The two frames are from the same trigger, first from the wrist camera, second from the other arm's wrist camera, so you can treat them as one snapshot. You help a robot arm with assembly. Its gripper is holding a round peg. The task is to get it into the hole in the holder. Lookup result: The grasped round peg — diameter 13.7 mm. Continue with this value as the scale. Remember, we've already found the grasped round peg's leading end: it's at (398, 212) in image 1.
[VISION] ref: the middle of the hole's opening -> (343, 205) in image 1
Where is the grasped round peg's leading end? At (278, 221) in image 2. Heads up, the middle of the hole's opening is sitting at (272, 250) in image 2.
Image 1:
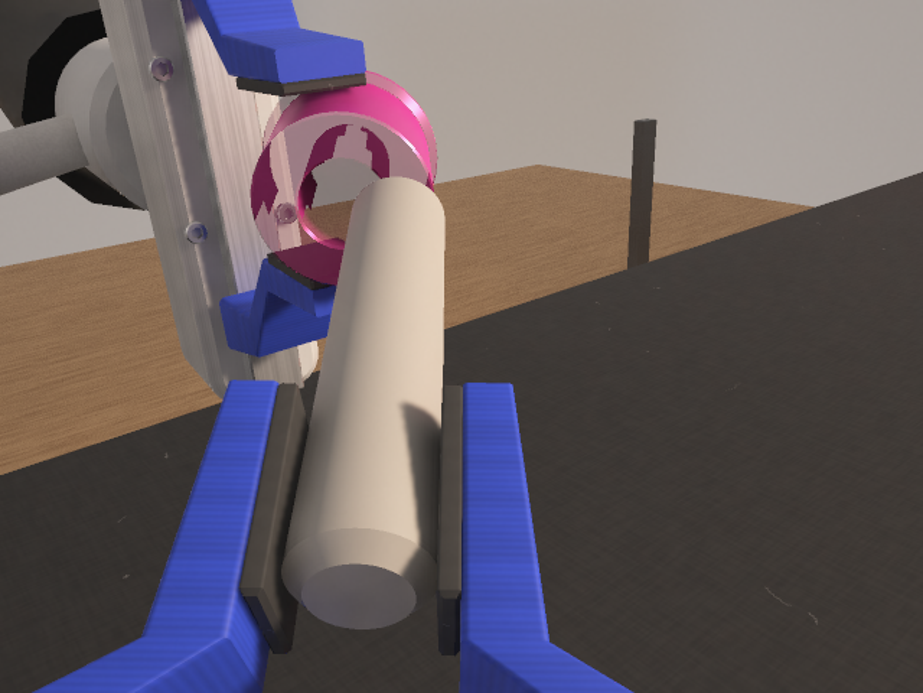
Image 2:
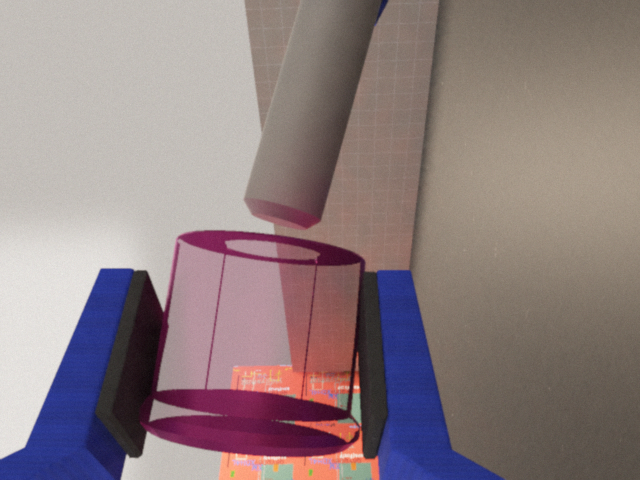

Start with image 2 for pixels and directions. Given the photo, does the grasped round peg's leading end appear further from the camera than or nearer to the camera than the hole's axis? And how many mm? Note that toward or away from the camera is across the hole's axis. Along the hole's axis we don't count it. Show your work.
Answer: Image 2: tip at (278, 221), hole at (272, 250)
Image 1: tip at (398, 212), hole at (343, 205)
Let g be the gap along the axis, d the offset away from image 2's camera, and s the offset to the right in image 2
s ≈ 0.5 mm
In image 2 it looks 4.9 mm out along the axis: 0.99 g - 0.15 d = 4.9
In image 1 it looks 8.1 mm across the axis (right is positive): 0.93 d + 0.37 s = 8.1
Solving: g = 6.2 mm, d = 8.5 mm
Answer: Further, 8.5 mm
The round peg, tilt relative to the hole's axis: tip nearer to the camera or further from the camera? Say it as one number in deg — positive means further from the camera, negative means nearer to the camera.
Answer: 5
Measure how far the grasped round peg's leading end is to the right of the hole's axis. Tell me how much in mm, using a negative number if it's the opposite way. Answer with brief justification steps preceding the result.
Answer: Tip at (278, 221), hole at (272, 250)
Gap along the axis ≈ 6.3 mm
Pushed straight in, it lands at (274, 258)
Its miss has a component of 2.9 px to the right
Scale that way ≈ 6.32 px/mm
Offset = 2.9 / 6.32 = 0.5 mm
Answer: 0.5
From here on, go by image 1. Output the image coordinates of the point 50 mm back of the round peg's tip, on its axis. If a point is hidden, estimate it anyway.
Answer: (372, 466)
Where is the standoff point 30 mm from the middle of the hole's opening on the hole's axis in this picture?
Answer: (330, 290)
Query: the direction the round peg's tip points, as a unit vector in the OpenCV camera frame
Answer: [-0.01, -0.63, 0.77]
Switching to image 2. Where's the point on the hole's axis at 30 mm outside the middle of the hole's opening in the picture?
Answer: (295, 67)
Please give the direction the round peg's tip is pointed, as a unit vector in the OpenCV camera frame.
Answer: [-0.26, 0.96, -0.10]
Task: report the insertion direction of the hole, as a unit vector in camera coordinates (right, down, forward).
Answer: [-0.11, 0.98, -0.18]
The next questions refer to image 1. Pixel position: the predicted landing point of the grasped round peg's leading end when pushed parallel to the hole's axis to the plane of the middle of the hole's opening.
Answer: (398, 198)
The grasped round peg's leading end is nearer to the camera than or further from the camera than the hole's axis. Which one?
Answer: Nearer
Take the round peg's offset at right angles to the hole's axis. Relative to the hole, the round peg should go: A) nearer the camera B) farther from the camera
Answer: B
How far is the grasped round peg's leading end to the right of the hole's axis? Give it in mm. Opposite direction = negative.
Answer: 8.4
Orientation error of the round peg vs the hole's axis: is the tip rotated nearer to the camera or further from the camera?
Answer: Nearer
